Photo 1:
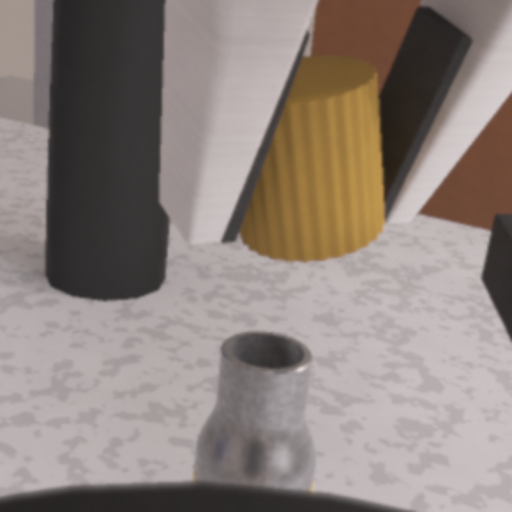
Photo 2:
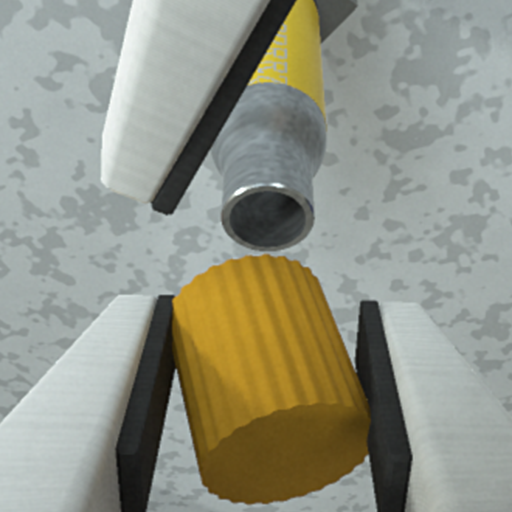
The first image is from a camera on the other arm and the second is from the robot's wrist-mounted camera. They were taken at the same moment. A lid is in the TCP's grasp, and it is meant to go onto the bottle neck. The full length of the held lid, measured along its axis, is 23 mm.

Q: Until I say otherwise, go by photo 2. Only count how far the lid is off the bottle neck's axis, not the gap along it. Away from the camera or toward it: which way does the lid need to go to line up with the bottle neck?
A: away
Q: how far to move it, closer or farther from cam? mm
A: farther, 3.5 mm
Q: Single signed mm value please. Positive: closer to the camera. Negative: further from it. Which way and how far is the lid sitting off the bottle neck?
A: 3.5
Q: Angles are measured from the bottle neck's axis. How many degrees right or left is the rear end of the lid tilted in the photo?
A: 14° right.
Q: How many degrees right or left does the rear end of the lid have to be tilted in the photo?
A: 14° left.
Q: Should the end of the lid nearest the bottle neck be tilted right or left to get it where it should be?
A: right
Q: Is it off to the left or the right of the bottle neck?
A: left
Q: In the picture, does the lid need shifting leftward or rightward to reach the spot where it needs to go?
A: It needs shifting rightward.
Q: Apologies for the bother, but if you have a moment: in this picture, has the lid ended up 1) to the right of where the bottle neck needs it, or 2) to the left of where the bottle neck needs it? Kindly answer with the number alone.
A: 2
